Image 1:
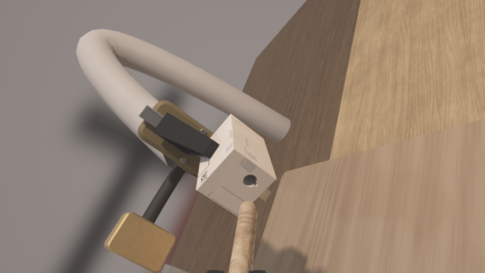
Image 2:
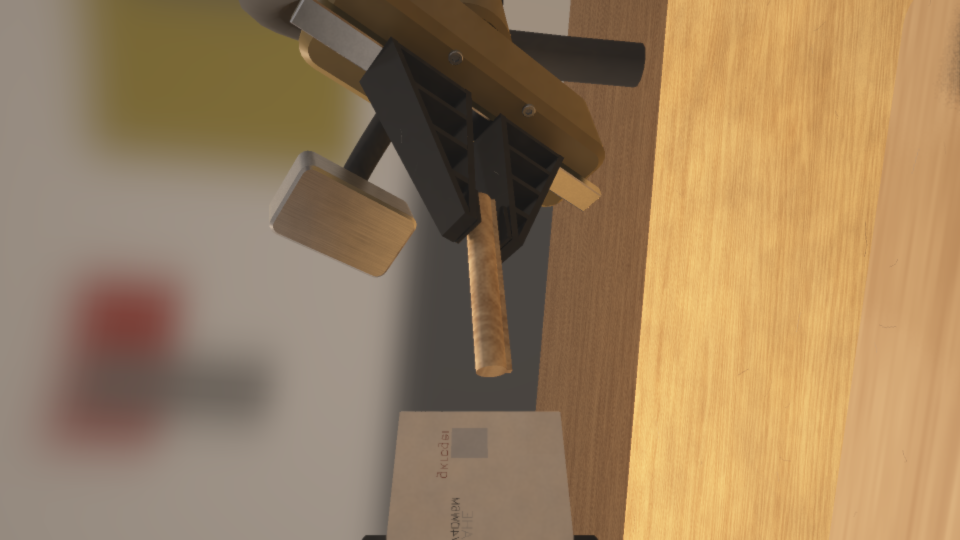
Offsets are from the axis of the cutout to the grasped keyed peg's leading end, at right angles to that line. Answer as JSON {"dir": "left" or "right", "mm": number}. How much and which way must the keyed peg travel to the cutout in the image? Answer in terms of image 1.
{"dir": "right", "mm": 3}
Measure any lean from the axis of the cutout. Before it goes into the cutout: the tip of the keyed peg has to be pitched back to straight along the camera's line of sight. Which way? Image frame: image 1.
Away from the lens
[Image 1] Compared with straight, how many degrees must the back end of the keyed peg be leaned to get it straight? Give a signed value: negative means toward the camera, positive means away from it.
-5°
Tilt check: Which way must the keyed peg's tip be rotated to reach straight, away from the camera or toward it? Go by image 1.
The tip must be rotated 5° away from the camera.
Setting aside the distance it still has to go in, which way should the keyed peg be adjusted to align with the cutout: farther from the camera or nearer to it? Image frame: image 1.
Nearer
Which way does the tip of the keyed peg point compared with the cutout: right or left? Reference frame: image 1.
Right
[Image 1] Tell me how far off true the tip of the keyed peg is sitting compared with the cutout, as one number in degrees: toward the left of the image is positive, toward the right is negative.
-11°
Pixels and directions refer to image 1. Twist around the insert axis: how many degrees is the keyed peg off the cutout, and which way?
10°, counterclockwise
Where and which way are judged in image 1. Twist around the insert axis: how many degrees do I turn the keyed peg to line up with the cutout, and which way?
10°, clockwise
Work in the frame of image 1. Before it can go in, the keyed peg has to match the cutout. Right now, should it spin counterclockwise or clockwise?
clockwise
